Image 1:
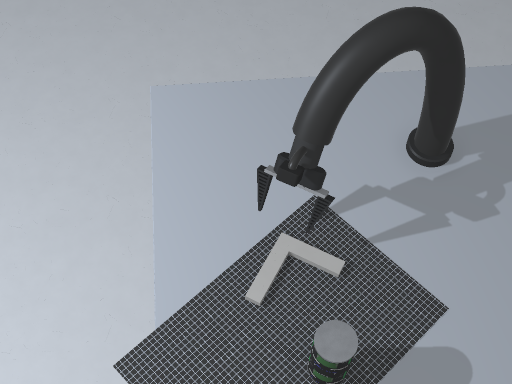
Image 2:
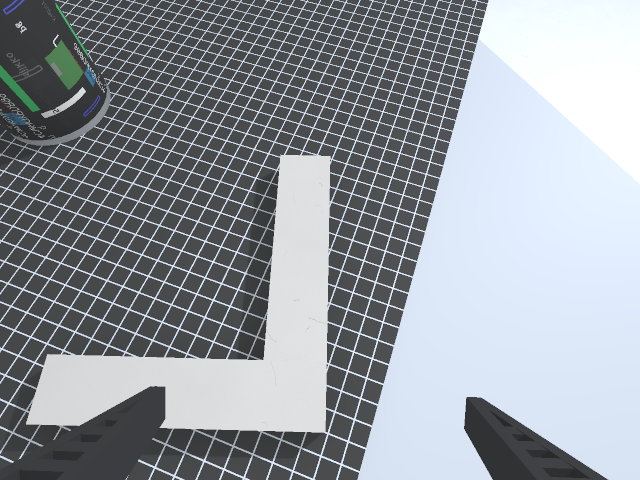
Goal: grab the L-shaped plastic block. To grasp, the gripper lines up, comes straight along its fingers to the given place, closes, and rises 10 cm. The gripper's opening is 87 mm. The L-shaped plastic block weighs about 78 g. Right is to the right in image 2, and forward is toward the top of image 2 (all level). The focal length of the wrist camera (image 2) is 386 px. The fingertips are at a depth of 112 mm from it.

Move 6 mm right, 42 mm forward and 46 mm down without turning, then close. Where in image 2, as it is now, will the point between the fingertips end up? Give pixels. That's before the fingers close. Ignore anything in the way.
(329, 306)

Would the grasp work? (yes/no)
no

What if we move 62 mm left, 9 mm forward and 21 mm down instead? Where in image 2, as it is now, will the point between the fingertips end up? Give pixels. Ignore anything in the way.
(137, 381)

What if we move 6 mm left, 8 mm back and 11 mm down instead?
(294, 435)

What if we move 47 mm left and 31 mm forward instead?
(168, 303)

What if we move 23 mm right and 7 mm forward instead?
(391, 383)

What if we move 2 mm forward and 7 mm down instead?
(315, 400)

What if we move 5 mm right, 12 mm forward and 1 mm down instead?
(333, 365)

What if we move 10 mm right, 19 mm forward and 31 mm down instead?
(342, 355)
